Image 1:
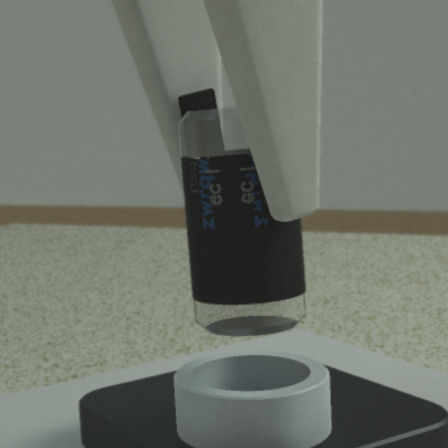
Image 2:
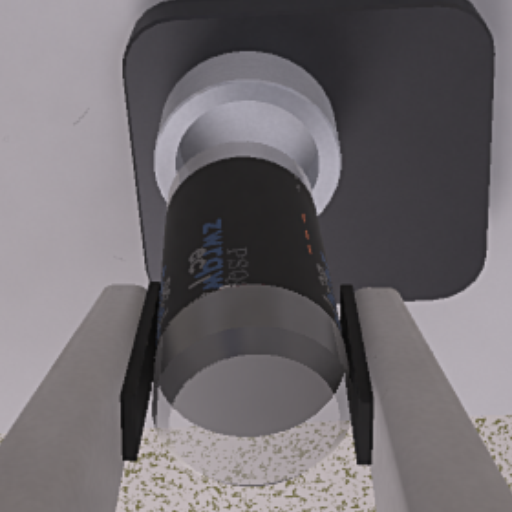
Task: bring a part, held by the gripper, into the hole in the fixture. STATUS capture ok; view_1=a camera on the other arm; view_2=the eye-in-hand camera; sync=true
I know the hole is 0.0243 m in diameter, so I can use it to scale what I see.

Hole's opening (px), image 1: x=250, y=372
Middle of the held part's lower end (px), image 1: x=251, y=325
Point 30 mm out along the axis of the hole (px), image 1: x=243, y=229
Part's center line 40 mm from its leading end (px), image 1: x=236, y=129
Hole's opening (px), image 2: x=247, y=165
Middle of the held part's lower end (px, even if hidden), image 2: x=239, y=198
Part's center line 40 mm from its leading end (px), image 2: x=252, y=391
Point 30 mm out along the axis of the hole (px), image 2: x=246, y=279
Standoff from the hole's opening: 10.2 mm
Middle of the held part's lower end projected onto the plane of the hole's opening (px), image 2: x=240, y=165
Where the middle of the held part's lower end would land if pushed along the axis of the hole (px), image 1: x=253, y=373
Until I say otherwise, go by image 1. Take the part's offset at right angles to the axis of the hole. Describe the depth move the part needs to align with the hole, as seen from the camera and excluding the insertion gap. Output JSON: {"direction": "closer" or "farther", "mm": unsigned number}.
{"direction": "farther", "mm": 1.0}
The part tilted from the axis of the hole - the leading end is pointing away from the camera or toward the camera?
Toward
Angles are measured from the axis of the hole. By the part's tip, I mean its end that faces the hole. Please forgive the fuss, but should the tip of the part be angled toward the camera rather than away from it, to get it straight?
No
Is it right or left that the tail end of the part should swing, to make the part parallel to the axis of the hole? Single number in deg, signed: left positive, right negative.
-1.5
